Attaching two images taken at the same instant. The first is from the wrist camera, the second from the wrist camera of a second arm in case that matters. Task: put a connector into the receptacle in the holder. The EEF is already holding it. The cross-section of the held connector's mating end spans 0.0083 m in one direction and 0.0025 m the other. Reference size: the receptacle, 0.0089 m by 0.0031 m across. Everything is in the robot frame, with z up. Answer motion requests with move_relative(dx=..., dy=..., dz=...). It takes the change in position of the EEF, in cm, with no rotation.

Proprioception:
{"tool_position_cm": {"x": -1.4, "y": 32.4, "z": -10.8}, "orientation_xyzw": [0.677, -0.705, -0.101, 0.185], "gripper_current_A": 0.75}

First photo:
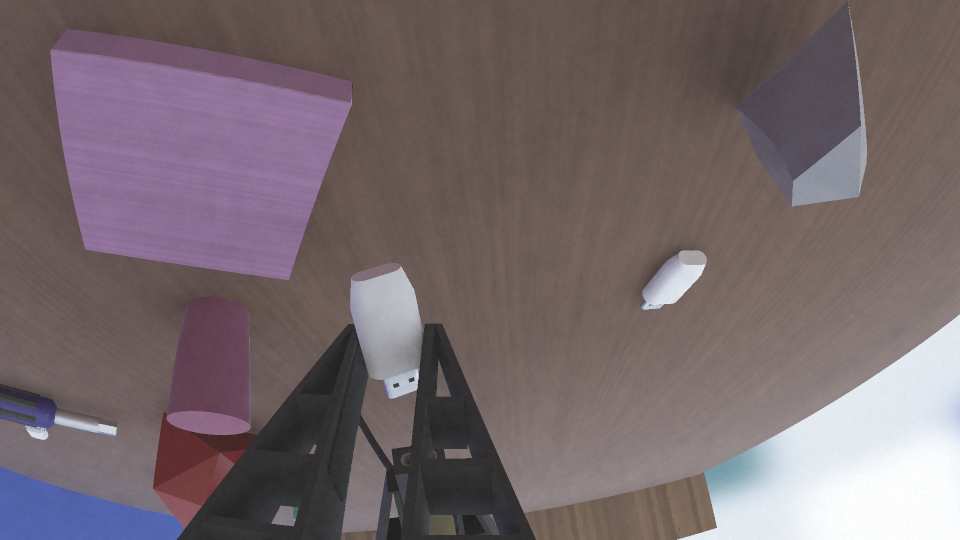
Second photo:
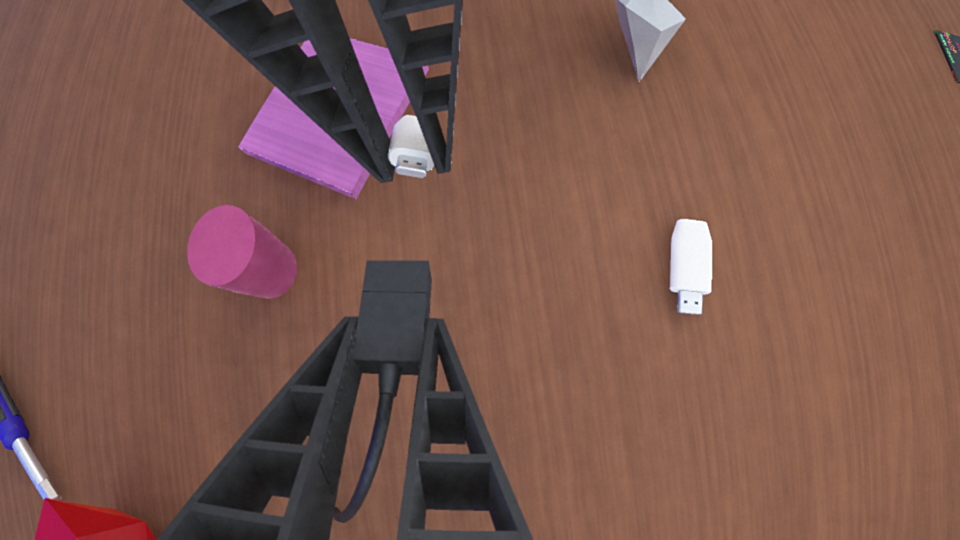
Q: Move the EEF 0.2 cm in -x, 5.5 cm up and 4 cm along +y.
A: move_relative(dx=-0.2, dy=4.0, dz=5.5)
